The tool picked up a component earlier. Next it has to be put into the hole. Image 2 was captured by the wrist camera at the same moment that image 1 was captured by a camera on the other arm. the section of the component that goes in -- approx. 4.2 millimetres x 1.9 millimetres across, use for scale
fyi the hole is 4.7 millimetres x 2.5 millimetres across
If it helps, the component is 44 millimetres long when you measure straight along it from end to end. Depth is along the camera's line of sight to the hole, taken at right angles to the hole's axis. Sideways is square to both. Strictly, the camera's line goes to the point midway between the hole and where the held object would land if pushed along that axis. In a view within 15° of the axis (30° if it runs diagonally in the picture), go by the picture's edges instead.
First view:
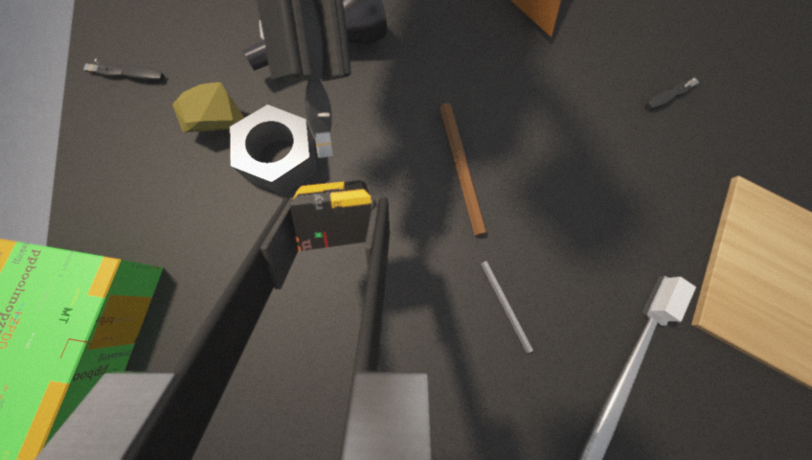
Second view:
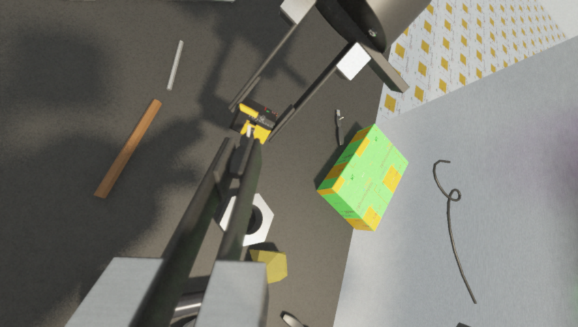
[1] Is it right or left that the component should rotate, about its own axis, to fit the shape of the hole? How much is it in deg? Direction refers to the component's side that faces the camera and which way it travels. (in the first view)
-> Can't tell exactly from this view: probably between 39 degrees left and 5 degrees left. A closer look or another angle would help.
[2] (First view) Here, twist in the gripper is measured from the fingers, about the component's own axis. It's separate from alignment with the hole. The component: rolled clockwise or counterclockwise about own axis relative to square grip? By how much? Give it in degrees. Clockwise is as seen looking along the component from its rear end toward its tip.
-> Hard to tell from this view: somewhere between 24 degrees clockwise and 11 degrees counterclockwise. I'd look again from closer, or from another side.
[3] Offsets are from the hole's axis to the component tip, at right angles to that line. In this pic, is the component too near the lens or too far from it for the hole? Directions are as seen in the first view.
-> Too near
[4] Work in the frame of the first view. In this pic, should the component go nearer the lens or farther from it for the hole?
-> Farther
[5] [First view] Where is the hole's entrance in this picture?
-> [331, 189]
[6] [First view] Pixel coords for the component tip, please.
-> [325, 156]
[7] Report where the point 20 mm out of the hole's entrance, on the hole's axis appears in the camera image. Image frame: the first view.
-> [321, 127]
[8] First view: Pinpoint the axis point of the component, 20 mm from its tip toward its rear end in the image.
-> [315, 87]
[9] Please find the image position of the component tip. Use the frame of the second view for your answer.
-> [251, 128]
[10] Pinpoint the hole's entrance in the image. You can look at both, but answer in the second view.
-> [252, 123]
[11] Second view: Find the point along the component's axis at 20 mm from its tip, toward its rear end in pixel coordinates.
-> [244, 146]
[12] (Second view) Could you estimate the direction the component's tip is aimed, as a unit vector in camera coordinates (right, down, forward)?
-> [0.04, -0.57, 0.82]
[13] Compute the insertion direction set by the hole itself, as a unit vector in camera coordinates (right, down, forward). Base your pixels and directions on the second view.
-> [0.04, -0.57, 0.82]
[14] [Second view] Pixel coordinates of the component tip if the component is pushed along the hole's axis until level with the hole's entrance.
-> [254, 119]
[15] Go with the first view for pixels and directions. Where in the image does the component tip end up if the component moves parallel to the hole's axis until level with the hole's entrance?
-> [330, 192]
